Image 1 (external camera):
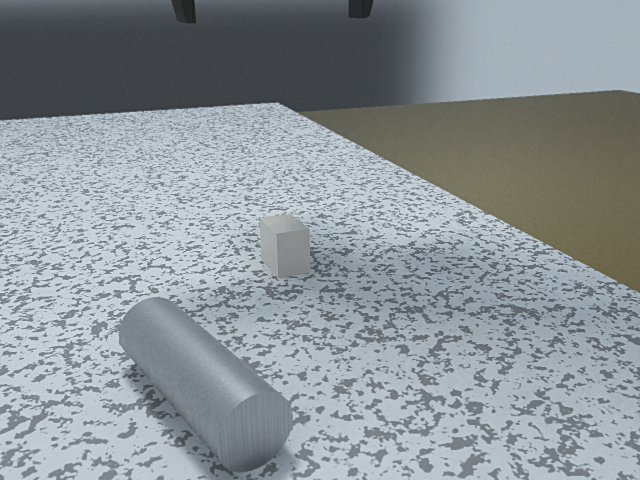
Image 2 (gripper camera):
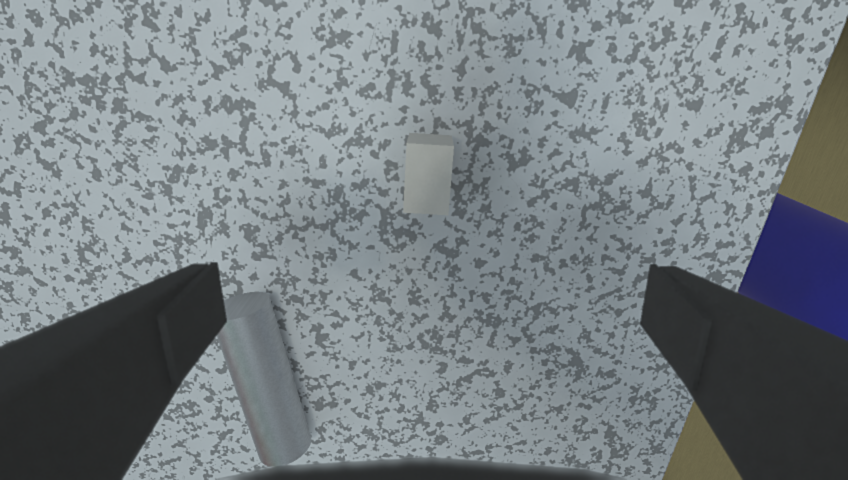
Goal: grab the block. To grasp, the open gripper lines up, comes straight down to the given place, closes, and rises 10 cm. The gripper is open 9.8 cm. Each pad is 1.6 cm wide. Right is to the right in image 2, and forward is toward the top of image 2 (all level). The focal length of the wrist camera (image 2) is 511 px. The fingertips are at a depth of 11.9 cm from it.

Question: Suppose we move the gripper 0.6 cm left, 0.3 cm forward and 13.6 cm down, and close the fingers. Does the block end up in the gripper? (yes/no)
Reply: yes

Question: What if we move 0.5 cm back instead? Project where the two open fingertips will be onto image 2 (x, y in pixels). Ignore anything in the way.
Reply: [226, 313] and [640, 315]

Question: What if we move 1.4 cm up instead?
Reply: [196, 323] and [671, 326]
